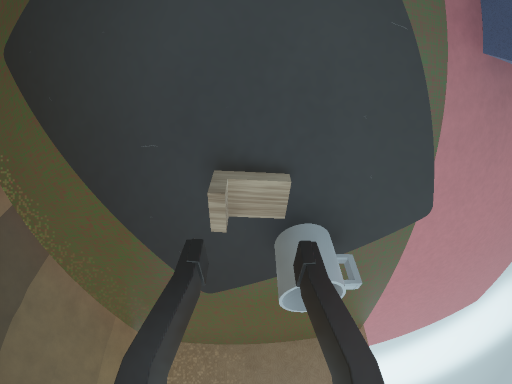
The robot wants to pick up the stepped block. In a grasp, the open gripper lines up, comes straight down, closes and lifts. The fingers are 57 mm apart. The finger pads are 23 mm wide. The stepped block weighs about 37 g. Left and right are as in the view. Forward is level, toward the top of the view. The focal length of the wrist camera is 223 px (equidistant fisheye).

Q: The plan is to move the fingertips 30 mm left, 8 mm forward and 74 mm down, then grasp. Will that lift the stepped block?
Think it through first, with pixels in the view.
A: Open fingertips: [187, 179] and [250, 179]
Their height above the table: 21 mm
Way in: clear.
The fingers overlap it by 17 mm from their tips.
Width at the pads: 14 mm
Once gripped, the pads press on it head-on.
Weight: about 37 g
Center of mass: [243, 197], 30 mm horizontally from the middle of where it's gripped
The pads can hold that.
Answer: Yes.
